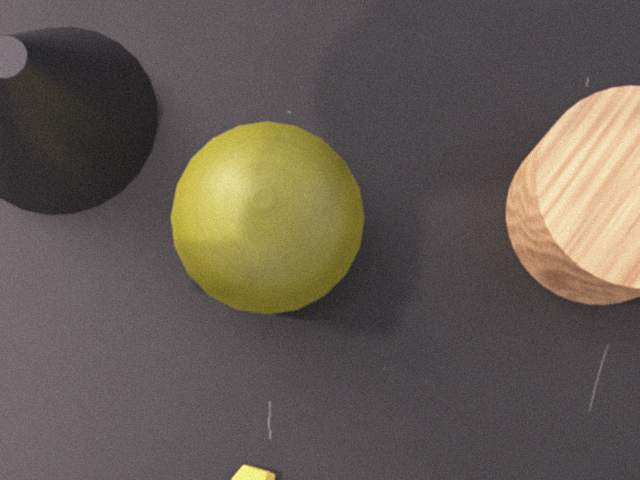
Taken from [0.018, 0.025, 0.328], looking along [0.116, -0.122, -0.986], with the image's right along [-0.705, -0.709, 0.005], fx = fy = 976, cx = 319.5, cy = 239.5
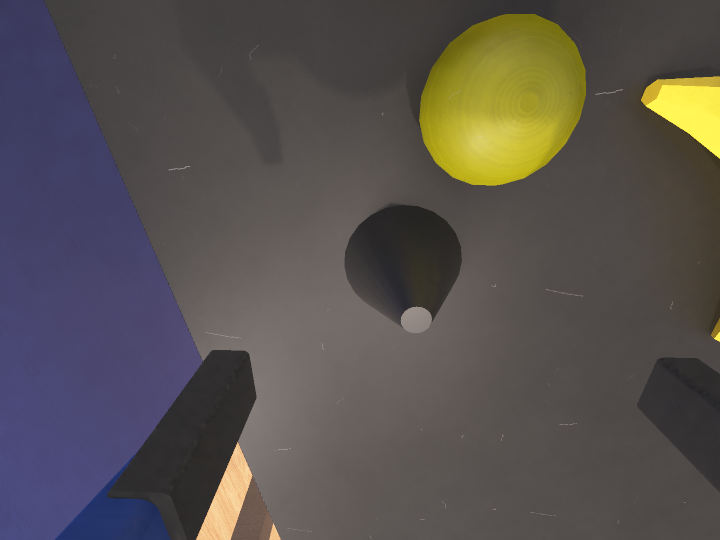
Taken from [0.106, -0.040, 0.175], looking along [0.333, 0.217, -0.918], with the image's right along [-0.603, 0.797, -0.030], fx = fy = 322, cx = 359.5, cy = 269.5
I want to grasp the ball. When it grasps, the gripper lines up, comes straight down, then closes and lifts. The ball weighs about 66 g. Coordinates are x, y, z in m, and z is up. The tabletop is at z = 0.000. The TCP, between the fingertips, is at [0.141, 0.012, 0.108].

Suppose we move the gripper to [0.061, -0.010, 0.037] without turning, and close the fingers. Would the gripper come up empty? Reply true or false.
false
